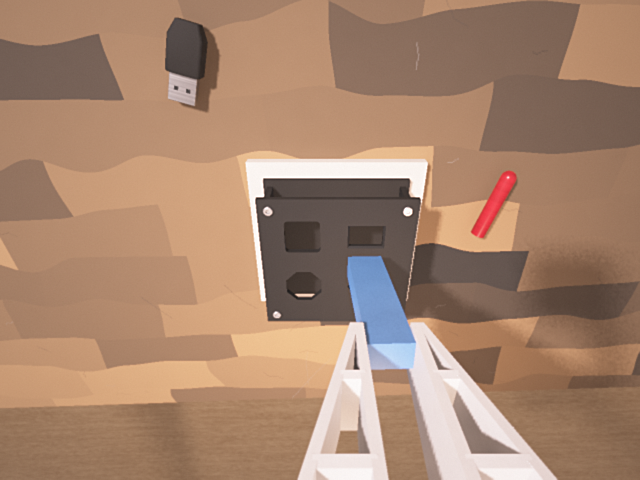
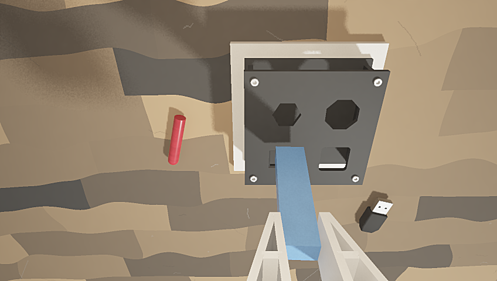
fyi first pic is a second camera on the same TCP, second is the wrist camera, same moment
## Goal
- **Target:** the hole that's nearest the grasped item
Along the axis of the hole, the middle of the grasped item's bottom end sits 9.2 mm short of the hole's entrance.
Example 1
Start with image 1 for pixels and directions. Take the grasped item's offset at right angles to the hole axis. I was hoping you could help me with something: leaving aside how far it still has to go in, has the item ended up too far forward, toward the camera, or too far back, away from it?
back
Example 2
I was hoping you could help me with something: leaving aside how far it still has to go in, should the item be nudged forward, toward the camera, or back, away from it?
forward
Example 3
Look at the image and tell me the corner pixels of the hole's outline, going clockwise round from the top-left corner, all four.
(349, 227), (384, 227), (382, 246), (349, 246)
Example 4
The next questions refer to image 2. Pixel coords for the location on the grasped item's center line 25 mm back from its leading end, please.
(292, 187)
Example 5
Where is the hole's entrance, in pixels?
(283, 159)
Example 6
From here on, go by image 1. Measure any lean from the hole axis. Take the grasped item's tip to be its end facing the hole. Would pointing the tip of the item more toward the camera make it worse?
No
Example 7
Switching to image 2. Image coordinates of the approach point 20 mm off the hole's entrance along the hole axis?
(287, 180)
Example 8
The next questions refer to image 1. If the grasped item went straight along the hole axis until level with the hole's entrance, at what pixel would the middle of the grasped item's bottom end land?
(362, 255)
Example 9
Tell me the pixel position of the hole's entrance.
(366, 237)
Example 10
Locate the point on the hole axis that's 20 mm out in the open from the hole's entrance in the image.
(371, 261)
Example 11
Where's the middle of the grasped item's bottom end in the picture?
(364, 266)
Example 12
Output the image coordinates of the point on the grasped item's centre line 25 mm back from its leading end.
(372, 295)
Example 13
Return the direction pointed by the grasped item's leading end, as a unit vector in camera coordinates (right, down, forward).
[-0.04, -0.39, 0.92]
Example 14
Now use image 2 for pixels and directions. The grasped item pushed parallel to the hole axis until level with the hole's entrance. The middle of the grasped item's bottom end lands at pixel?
(287, 145)
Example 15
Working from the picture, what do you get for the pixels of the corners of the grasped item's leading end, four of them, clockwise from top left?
(275, 146), (303, 147), (301, 160), (274, 160)
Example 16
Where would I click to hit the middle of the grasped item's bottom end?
(289, 153)
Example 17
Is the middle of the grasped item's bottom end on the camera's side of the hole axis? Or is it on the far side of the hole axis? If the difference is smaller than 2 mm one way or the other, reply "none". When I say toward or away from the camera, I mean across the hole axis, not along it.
camera's side
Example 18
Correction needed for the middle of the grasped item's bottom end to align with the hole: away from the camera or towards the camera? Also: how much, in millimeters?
9.4 mm away
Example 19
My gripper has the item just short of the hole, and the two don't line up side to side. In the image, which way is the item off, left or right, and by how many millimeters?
Right, 3.7 mm
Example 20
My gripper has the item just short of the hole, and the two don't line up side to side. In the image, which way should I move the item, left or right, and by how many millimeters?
Left, 3.7 mm
